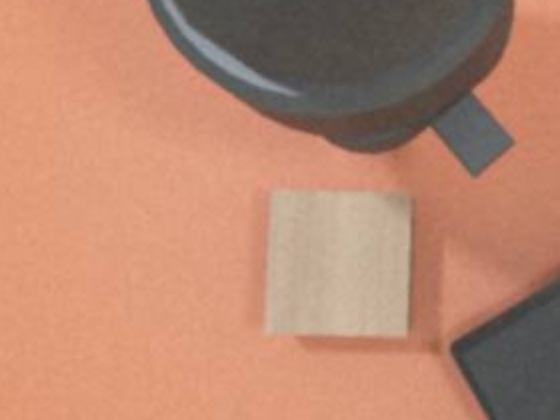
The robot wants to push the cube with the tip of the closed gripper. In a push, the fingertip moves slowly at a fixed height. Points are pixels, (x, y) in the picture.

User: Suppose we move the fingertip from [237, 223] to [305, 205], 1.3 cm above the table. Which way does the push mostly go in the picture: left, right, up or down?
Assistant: right

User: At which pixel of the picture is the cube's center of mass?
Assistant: [345, 262]

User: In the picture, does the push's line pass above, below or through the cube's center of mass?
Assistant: Above it

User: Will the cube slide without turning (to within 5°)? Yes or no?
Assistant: No
